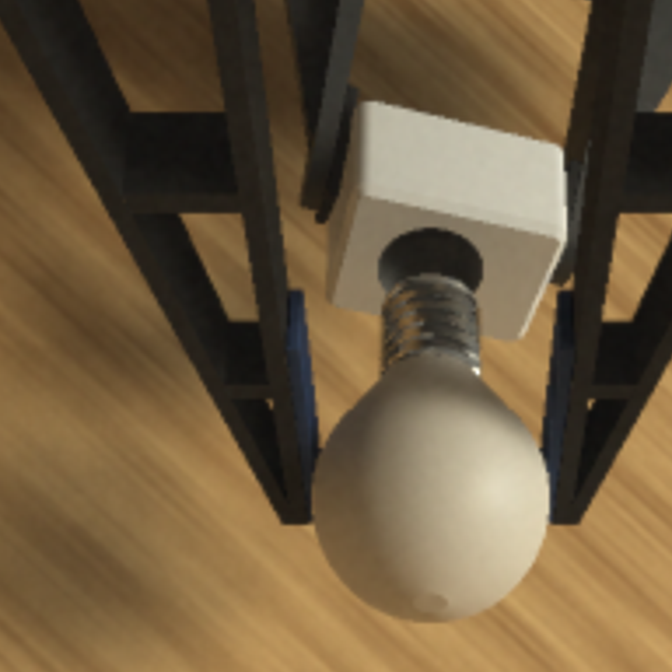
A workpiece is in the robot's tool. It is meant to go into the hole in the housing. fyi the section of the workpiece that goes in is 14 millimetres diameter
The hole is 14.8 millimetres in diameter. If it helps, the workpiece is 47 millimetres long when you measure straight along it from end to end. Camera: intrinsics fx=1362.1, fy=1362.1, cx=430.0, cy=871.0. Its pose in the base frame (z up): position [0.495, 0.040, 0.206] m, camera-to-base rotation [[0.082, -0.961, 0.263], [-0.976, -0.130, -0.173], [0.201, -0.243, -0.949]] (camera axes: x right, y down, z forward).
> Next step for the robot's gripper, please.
It's lined up and straight, so slide it straight in.
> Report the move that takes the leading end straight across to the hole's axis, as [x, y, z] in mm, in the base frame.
[0.0, 0.0, 0.0]
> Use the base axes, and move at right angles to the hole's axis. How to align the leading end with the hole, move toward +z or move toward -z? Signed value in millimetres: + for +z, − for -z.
0.0
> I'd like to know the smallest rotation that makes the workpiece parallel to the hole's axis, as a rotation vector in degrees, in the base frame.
[0, 0, 0]
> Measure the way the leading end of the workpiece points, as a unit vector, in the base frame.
[0.99, 0.06, -0.13]
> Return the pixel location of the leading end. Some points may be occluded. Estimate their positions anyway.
(430,310)
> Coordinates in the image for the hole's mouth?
(430,271)
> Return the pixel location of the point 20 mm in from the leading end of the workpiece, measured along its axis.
(430,428)
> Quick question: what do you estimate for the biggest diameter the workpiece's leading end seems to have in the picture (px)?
98
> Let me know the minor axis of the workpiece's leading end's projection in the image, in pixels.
74
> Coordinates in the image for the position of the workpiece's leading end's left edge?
(381,310)
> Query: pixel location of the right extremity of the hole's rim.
(483,271)
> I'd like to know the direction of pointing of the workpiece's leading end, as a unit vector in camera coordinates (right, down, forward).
[0.00, -0.93, 0.37]
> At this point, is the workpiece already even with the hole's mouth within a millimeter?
No
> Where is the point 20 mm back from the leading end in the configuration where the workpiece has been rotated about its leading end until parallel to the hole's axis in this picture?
(430,428)
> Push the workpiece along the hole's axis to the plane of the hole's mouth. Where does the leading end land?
(430,271)
